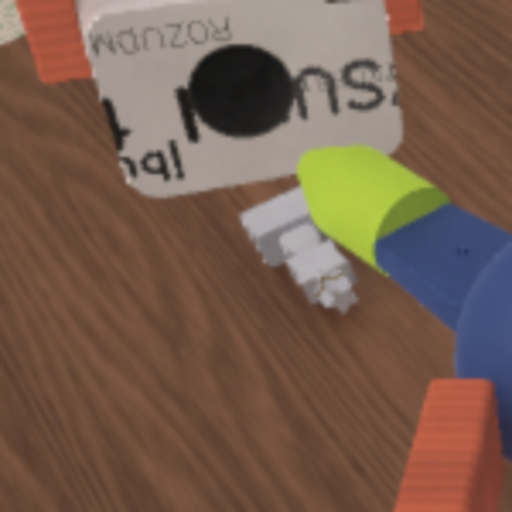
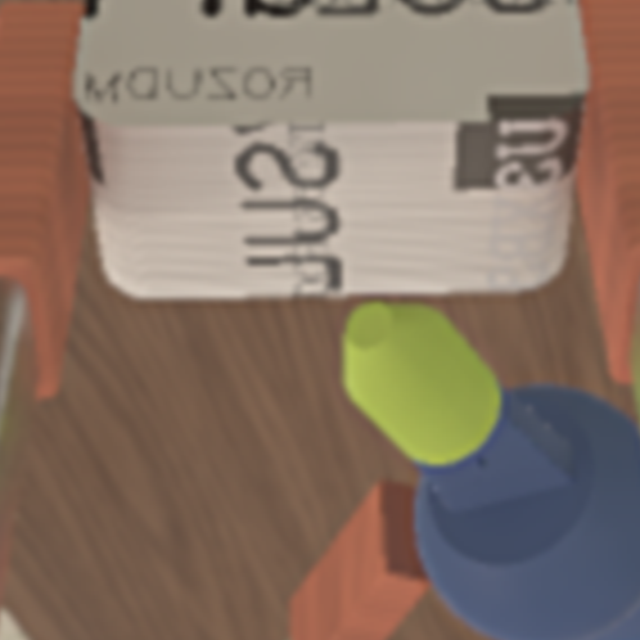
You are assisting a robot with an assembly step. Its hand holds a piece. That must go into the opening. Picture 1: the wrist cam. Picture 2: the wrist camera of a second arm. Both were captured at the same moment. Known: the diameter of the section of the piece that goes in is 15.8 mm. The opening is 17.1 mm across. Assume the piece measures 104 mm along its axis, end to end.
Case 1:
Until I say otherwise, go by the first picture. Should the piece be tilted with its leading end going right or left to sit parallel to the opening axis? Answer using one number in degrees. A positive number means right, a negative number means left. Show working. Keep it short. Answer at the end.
Leading end at (313, 166)
30 mm back along its center line: (437, 249)
If it were straight, that would be at (355, 263)
The difference has a component of 82.7 px right
At about 6.74 px/mm, that's 82.7 / 6.74 = 12.3 mm
Its rear end leans asin(12.3 / 30) = 24° that way, so its leading end points left
=> 24

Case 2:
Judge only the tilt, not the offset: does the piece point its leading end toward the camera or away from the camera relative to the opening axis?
toward

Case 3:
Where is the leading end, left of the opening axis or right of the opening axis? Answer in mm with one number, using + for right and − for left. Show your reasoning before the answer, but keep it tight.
Leading end at (313, 166), opening at (242, 92)
Gap along the axis ≈ 29.6 mm
Pushed straight in, it lands at (278, 86)
Its miss has a component of 35.9 px right
Scale that way ≈ 5.82 px/mm
Offset = 35.9 / 5.82 = 6.2 mm
=> 6.2
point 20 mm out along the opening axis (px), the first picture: (263, 145)
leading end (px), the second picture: (369, 325)
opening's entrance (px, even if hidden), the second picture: (314, 171)
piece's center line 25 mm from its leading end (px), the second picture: (446, 409)
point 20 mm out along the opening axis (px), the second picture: (317, 279)
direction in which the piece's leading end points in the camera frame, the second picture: [-0.39, -0.57, -0.72]
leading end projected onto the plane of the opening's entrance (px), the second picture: (370, 170)
